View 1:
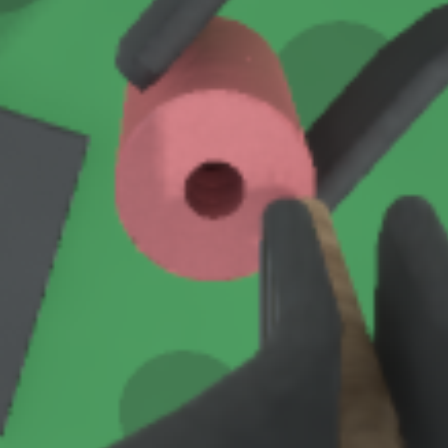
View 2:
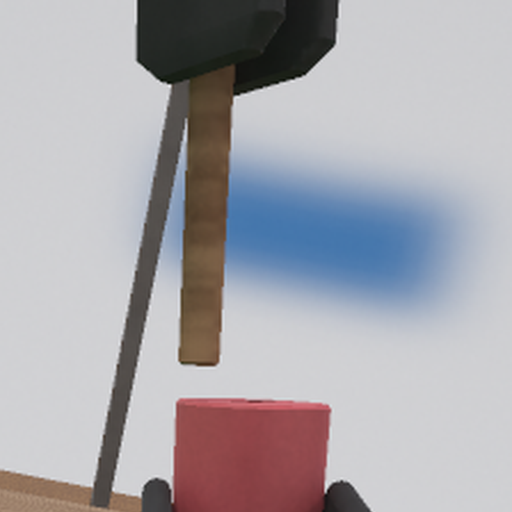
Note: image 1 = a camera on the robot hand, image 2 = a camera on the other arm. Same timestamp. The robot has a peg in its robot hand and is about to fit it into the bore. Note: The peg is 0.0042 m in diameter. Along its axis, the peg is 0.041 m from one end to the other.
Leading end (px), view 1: [303, 219]
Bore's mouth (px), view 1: [214, 190]
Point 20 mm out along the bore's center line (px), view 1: [222, 276]
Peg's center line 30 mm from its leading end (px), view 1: [346, 376]
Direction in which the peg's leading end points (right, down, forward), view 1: [0.00, -0.41, 0.91]
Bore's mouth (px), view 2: [252, 401]
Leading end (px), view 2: [198, 365]
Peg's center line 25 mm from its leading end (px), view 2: [210, 93]
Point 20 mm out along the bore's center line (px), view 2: [265, 200]
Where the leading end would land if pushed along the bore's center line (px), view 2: [197, 400]
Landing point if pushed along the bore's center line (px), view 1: [300, 206]
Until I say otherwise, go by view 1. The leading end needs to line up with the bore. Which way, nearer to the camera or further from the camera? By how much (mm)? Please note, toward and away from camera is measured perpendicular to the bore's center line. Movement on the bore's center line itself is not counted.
Nearer, 2.7 mm
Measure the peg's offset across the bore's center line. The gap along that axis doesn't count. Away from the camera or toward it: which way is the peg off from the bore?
away
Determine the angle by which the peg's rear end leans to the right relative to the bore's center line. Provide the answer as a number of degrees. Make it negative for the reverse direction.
0
